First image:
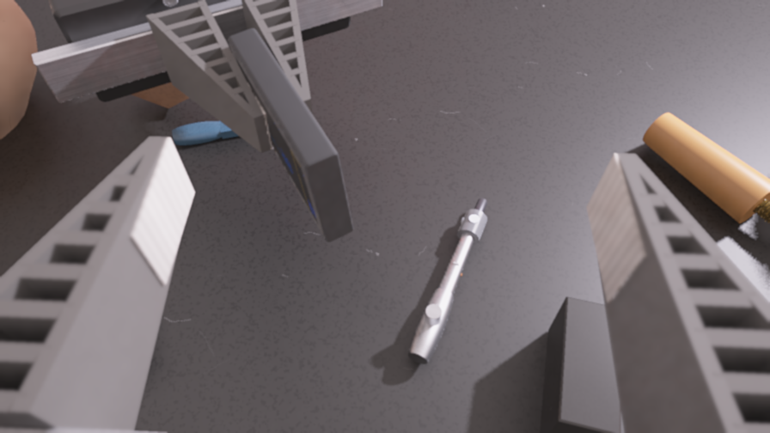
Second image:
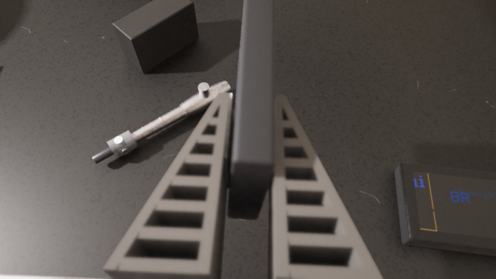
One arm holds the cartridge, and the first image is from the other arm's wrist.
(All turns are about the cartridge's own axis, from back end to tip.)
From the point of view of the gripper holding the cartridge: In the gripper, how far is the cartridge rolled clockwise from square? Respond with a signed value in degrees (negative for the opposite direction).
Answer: 5
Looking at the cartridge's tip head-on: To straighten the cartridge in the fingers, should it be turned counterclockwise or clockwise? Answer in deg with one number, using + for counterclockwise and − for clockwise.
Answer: -5
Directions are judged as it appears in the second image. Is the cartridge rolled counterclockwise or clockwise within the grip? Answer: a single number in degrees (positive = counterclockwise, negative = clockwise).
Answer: -5
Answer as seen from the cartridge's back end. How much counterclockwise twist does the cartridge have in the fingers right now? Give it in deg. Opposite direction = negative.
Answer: -5
